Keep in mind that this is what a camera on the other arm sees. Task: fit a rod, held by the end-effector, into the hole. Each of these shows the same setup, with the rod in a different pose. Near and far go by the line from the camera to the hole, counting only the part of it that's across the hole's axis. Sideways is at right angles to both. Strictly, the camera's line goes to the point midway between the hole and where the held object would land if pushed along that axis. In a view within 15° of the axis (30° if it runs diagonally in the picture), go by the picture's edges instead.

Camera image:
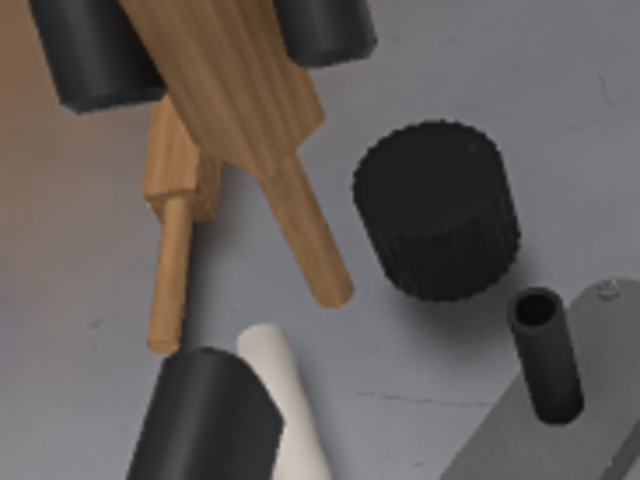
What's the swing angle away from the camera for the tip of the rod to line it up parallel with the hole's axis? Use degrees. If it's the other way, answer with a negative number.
-2
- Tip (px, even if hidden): [335, 293]
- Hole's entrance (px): [534, 309]

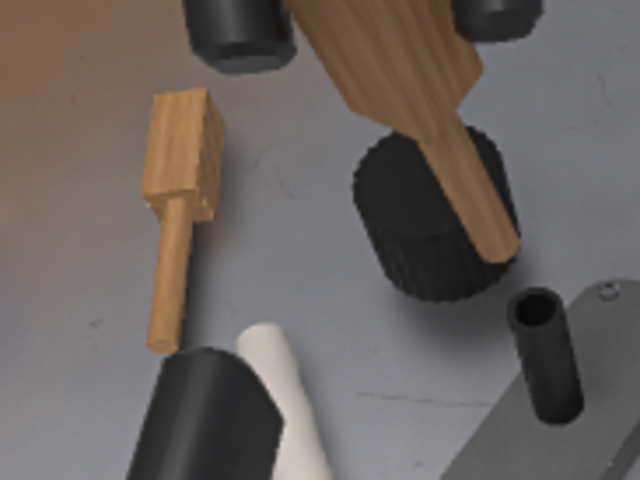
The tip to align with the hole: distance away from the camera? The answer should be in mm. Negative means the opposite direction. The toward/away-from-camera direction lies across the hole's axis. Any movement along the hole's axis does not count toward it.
+3.0
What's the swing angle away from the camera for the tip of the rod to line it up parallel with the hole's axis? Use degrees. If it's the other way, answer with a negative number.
-6
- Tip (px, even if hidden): [499, 246]
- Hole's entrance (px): [534, 309]

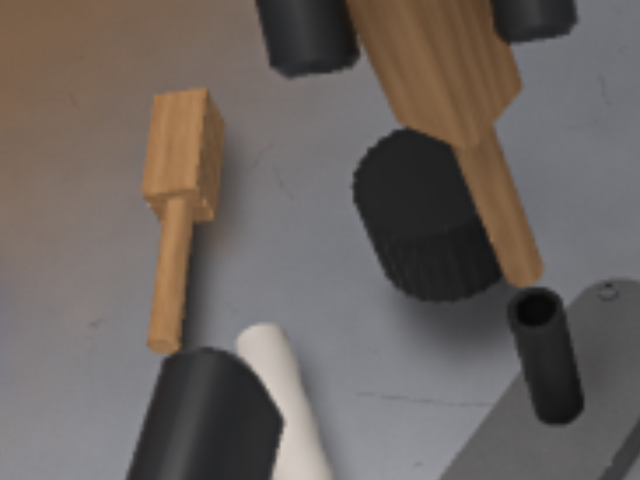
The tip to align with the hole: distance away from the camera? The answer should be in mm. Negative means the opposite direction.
+1.5
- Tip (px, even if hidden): [524, 271]
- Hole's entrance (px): [534, 309]
